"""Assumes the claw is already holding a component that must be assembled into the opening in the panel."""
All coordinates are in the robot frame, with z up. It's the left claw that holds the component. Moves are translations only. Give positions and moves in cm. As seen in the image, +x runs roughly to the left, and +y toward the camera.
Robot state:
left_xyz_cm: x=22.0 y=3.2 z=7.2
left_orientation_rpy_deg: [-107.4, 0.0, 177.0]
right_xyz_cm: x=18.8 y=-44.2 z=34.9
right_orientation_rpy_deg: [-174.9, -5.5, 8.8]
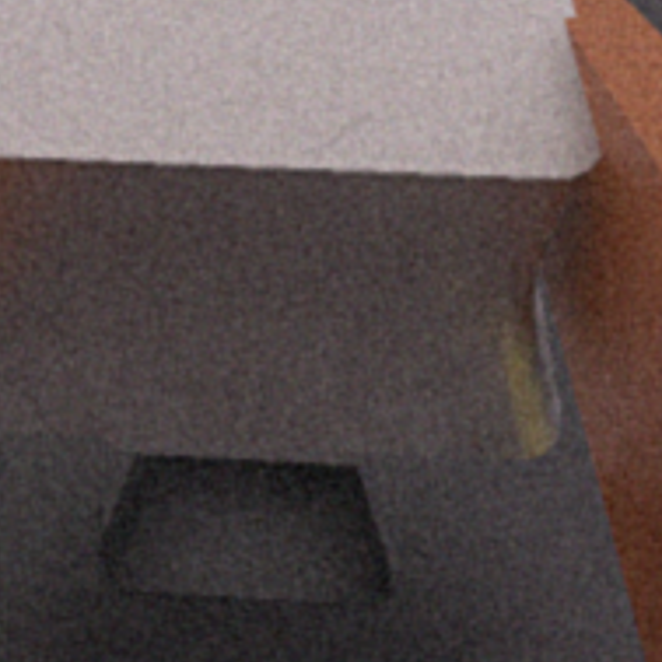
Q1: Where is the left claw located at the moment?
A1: x=22.0 y=3.2 z=7.2
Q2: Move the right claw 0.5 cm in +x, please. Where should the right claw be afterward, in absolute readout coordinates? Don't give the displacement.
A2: x=19.3 y=-44.2 z=34.9
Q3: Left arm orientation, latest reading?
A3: [-107.4, 0.0, 177.0]
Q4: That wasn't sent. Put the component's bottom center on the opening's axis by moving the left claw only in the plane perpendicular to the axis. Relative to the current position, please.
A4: x=0.0 y=0.0 z=0.0
